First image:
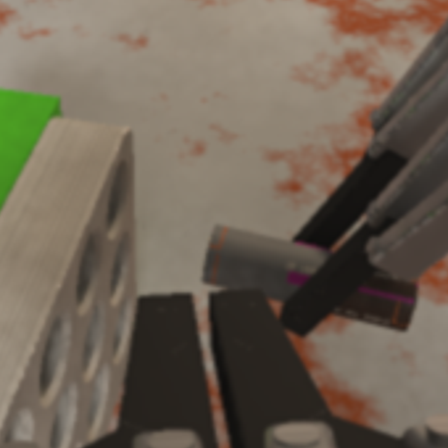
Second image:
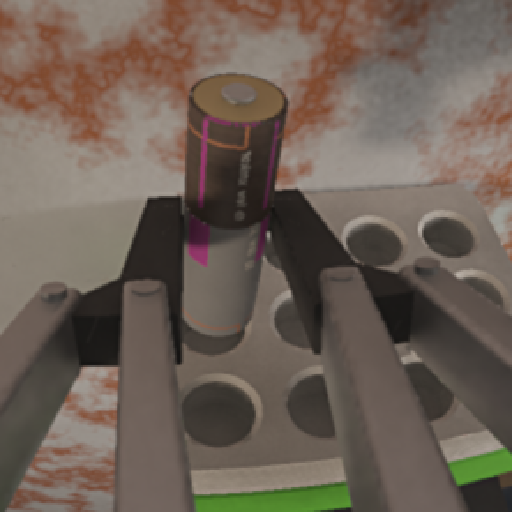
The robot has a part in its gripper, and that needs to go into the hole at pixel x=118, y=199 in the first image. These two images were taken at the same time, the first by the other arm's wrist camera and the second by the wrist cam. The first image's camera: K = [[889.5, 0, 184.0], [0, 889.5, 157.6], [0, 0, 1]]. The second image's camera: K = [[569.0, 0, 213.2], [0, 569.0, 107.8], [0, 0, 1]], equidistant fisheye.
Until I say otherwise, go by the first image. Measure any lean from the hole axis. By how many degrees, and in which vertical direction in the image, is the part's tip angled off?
4° up
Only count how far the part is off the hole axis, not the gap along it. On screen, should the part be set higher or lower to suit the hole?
higher
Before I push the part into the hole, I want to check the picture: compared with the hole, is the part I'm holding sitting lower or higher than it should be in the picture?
lower
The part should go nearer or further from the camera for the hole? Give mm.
Nearer, 12.7 mm.
